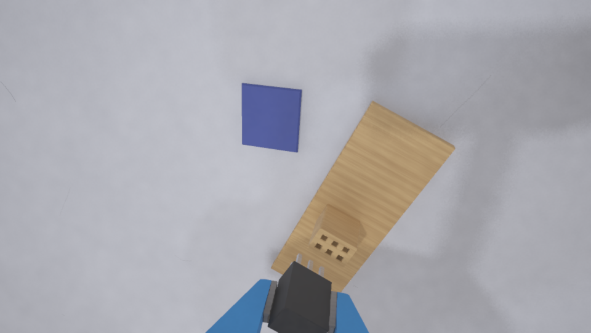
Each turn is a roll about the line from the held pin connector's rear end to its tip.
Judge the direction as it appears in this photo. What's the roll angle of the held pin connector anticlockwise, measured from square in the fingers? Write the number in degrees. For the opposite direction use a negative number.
-25
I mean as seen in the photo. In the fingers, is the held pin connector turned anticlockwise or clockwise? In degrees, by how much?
25° clockwise
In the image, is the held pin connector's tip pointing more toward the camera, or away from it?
away
